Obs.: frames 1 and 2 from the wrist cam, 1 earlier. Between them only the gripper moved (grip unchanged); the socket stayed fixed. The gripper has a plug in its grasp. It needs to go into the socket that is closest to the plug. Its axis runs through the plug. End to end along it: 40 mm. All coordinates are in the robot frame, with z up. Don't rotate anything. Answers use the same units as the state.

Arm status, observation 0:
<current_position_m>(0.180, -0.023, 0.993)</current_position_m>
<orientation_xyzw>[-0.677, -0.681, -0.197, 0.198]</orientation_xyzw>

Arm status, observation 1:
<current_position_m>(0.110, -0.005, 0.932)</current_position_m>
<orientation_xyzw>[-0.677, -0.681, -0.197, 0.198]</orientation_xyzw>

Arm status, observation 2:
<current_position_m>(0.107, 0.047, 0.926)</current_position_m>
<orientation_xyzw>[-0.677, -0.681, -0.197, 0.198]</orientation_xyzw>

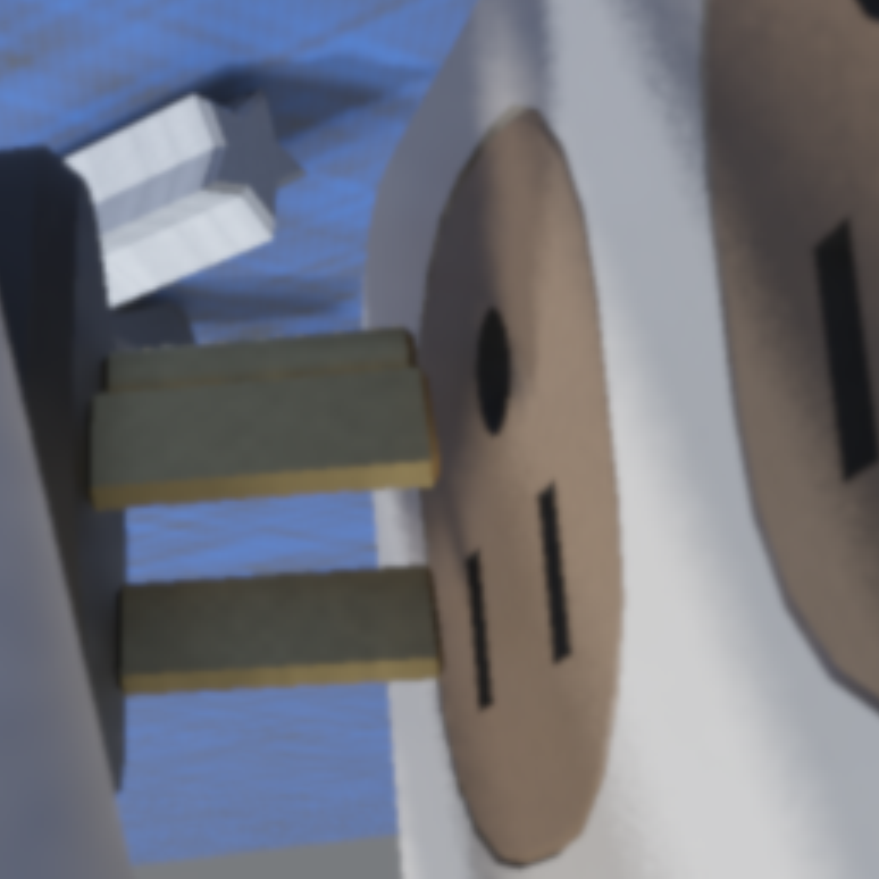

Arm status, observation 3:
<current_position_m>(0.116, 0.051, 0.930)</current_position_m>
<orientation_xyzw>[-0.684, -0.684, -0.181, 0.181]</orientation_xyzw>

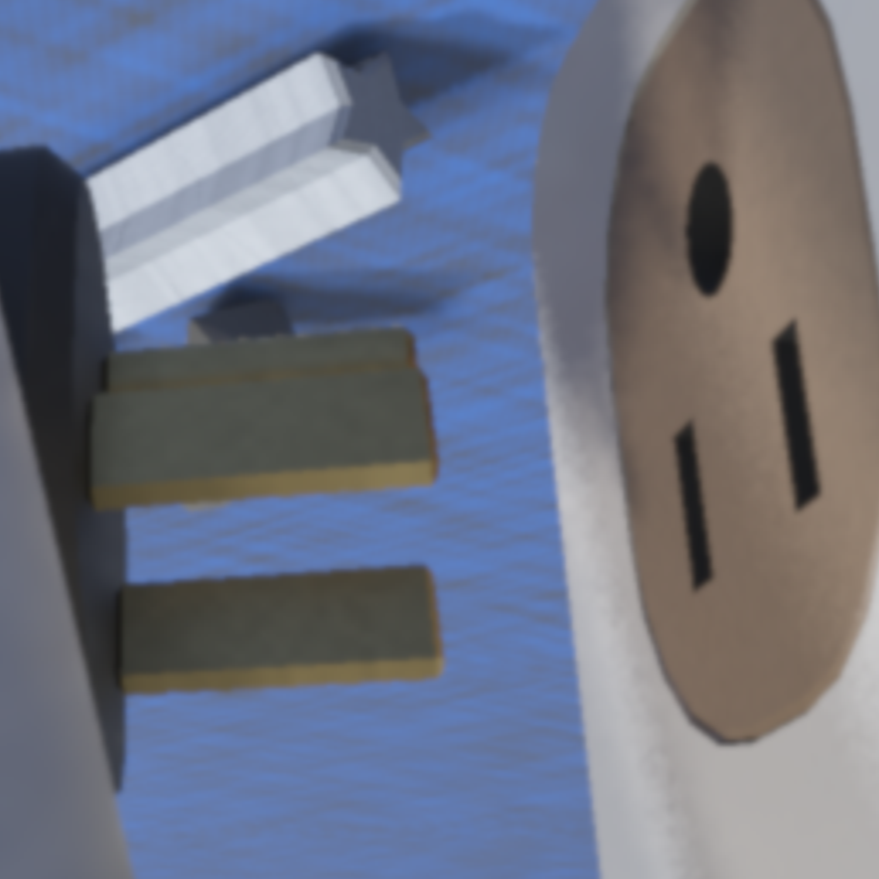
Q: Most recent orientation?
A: [-0.684, -0.684, -0.181, 0.181]
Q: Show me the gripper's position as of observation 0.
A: (0.180, -0.023, 0.993)
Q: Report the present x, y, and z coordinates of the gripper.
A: (0.116, 0.051, 0.930)
